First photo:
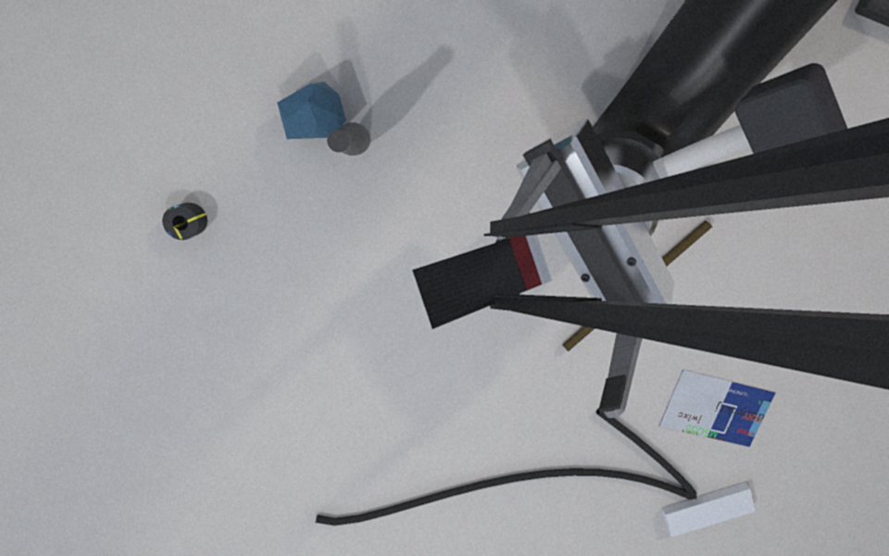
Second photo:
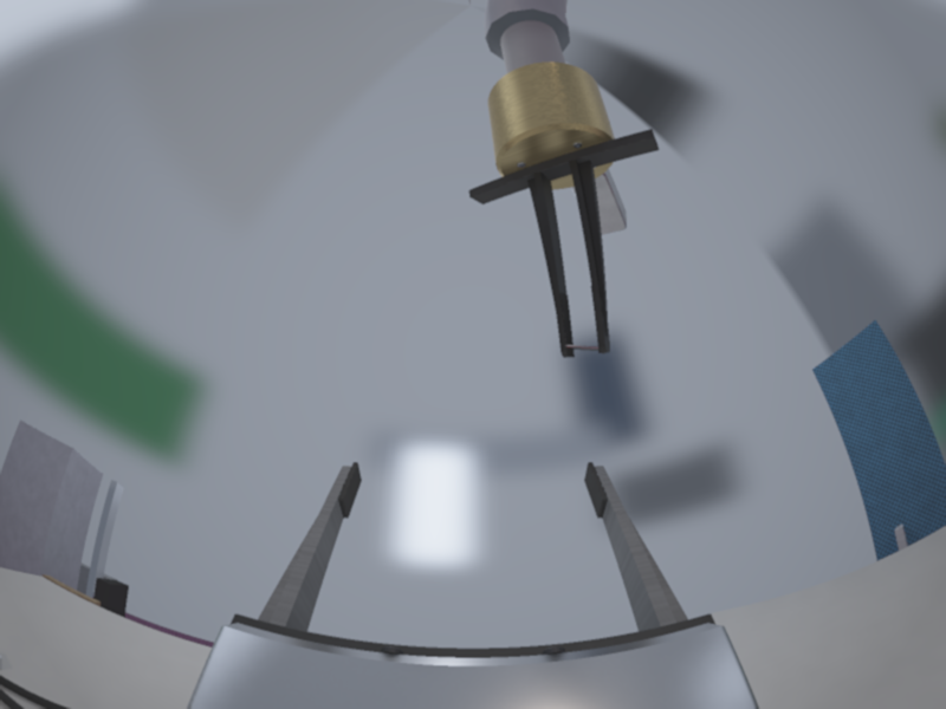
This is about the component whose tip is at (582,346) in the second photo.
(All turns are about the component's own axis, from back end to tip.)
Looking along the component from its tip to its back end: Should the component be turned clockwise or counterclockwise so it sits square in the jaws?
Counterclockwise
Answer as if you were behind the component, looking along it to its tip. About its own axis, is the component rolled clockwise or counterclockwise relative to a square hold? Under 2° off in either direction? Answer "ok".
Counterclockwise
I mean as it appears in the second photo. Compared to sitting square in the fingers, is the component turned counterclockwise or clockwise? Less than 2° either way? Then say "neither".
Clockwise
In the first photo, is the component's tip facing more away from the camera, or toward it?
Away
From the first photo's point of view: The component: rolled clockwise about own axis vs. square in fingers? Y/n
No
